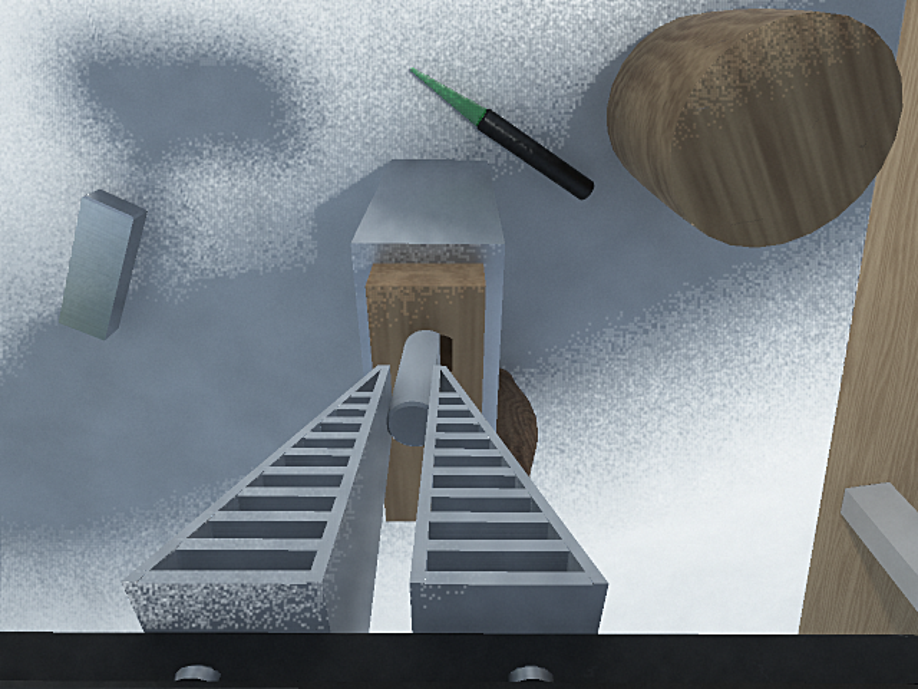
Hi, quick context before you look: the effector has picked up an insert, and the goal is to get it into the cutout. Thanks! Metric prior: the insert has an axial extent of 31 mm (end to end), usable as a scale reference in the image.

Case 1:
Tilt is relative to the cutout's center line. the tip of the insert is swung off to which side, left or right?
right
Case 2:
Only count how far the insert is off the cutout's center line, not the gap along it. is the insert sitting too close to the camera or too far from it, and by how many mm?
too close to the camera, 3.7 mm
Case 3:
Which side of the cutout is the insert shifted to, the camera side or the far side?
The camera side, 3.7 mm.
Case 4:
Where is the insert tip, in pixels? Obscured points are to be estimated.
(427,349)
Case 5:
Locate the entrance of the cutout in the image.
(438,355)
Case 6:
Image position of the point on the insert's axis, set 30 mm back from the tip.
(414,423)
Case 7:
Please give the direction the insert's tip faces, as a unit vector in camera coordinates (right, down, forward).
[0.03, -0.49, 0.87]
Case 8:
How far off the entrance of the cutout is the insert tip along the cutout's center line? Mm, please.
3.6 mm
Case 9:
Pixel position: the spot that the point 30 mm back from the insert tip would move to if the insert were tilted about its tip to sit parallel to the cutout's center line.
(419,425)
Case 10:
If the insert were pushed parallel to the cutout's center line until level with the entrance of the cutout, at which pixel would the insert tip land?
(427,341)
